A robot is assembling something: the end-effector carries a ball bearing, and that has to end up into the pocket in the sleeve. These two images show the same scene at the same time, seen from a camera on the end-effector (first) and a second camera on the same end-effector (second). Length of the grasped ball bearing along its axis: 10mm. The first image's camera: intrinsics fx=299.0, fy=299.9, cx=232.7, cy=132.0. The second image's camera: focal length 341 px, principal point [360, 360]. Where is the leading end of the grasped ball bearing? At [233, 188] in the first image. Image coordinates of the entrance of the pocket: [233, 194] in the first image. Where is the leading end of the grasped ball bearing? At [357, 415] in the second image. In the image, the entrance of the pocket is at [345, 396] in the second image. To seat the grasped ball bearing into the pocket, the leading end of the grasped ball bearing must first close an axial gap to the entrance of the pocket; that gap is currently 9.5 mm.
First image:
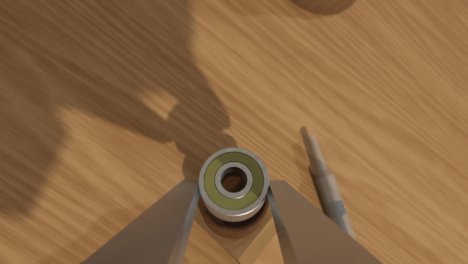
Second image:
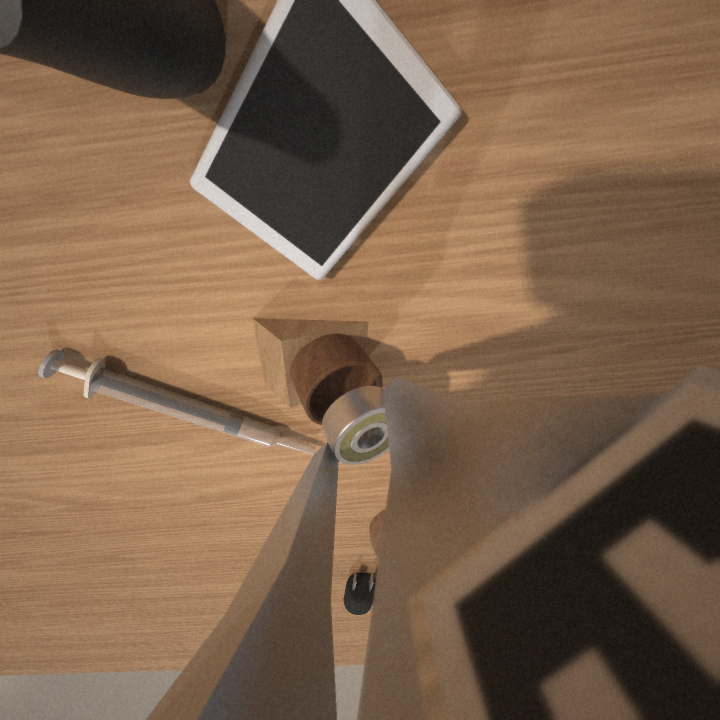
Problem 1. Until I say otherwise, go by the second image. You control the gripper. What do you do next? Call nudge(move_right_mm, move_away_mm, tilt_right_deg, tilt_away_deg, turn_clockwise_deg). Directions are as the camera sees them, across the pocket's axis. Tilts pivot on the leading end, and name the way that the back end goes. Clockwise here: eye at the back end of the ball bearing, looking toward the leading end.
nudge(0.0, -0.1, 0, 0, 0)
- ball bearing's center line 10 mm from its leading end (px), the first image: [233, 179]
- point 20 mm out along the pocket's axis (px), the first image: [233, 179]
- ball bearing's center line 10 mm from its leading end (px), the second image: [370, 437]
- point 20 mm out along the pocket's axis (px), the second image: [371, 438]
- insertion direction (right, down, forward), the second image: [-0.42, -0.58, 0.70]
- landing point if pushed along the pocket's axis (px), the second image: [345, 396]
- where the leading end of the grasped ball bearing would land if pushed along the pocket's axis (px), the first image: [233, 194]
